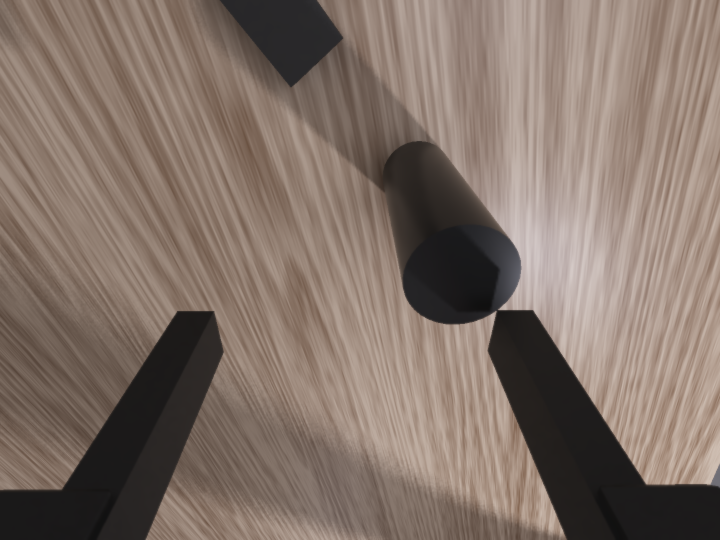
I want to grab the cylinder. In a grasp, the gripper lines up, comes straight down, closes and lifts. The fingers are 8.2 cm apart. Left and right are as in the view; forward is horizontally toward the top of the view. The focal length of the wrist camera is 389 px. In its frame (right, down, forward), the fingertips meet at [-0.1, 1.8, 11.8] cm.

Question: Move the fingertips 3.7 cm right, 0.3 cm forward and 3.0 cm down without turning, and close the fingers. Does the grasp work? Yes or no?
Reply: Yes

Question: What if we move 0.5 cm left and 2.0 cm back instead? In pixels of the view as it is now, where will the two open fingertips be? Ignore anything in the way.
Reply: [215, 375] and [464, 374]

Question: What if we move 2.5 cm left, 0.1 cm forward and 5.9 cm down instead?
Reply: [202, 239] and [393, 239]

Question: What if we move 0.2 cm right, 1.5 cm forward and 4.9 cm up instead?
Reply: [132, 442] and [597, 439]
